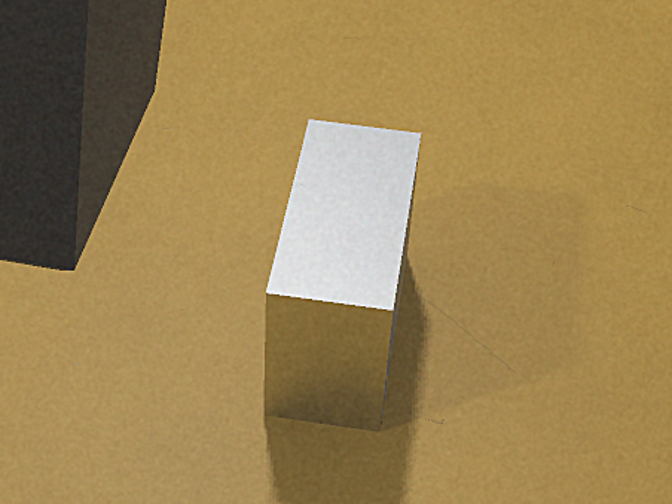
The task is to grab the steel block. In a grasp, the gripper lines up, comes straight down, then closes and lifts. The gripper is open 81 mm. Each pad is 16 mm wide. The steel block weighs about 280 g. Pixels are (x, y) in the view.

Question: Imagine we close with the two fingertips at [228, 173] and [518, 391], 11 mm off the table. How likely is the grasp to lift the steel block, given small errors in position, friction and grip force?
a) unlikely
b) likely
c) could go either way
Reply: b
